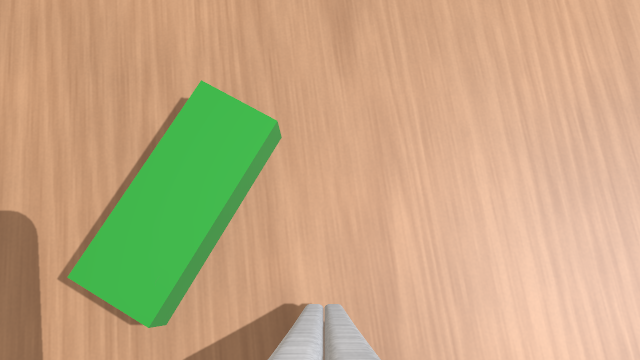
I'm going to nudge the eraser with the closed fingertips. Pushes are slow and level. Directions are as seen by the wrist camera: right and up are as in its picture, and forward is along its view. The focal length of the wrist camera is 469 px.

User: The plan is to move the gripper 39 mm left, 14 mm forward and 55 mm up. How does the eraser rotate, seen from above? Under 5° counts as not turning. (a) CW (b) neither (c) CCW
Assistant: c
